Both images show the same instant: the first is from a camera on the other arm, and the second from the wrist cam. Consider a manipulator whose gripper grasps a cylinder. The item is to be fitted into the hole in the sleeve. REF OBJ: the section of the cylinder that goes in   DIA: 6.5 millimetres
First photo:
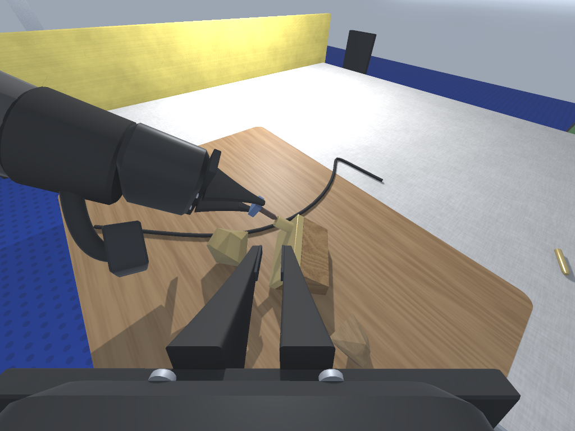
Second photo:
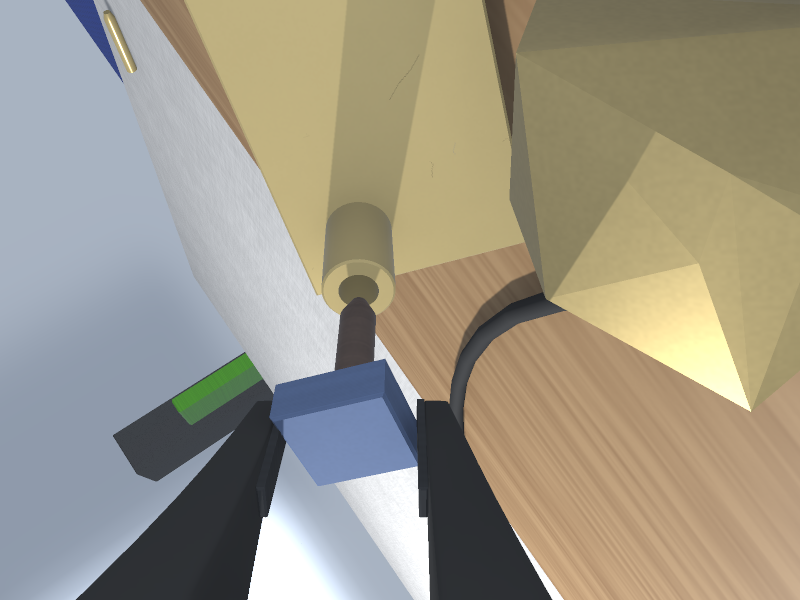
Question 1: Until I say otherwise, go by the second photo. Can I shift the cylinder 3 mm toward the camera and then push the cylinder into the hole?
No. Tilt the cylinder's rear end 3° right and 3° toward the camera, pivoting on its leading end. Then make that move, and guide it straight in.
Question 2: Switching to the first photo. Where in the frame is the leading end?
(276, 218)
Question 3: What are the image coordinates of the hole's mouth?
(276, 220)
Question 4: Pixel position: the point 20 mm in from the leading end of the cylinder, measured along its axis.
(262, 210)
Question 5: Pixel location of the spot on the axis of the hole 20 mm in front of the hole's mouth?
(261, 213)
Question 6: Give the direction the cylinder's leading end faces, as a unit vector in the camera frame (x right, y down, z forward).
[0.79, 0.50, 0.36]
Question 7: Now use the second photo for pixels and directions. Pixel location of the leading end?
(359, 303)
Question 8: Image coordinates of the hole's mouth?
(358, 291)
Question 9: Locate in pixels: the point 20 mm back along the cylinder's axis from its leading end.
(353, 382)
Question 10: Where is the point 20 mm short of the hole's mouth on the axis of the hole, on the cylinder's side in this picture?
(358, 365)
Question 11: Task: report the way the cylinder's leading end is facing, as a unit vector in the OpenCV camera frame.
[0.00, -0.65, 0.76]
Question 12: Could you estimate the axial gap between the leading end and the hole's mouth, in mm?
0
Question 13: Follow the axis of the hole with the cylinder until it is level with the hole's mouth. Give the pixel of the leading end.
(359, 302)
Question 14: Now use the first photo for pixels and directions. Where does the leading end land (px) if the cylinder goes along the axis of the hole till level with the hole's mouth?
(276, 218)
